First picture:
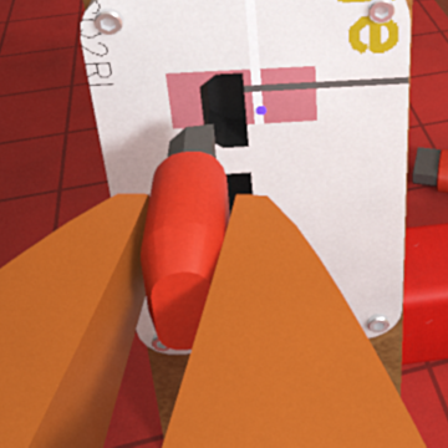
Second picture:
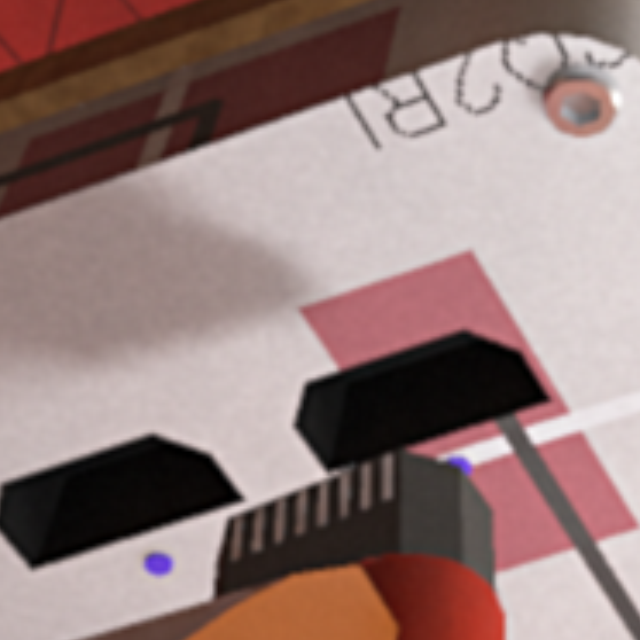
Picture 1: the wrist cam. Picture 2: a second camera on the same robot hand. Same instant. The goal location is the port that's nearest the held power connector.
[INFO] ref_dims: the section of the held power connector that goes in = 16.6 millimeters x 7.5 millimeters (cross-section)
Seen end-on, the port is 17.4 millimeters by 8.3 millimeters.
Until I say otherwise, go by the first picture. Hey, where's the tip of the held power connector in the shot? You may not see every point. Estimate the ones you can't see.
(195, 166)

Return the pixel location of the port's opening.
(224, 111)

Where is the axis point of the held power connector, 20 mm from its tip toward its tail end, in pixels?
(189, 243)

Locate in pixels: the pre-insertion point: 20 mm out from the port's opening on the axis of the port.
(215, 182)

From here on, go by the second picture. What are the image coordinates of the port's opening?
(411, 397)

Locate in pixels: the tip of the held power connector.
(343, 517)

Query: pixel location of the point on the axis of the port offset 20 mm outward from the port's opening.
(373, 620)

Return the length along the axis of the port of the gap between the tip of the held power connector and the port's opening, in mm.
14.7

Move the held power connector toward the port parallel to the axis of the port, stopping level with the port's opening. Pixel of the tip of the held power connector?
(375, 360)

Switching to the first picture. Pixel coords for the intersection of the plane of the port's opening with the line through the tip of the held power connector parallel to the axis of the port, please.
(203, 116)

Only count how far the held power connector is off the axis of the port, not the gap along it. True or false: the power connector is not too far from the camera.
False

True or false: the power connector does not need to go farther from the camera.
True

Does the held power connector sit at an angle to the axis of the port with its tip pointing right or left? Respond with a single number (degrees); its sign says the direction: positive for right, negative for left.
-3

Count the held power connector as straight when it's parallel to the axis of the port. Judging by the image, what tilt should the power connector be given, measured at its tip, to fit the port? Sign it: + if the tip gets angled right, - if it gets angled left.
3°

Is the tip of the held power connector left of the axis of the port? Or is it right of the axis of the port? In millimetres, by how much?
3.7 mm left

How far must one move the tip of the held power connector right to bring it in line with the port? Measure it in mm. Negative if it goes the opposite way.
3.7

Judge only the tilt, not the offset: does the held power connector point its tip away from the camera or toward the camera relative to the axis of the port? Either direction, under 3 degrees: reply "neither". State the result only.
away

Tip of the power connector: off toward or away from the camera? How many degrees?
Away, 6°

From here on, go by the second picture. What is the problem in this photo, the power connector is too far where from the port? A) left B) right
A

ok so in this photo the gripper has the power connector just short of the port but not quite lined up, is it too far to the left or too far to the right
too far to the left
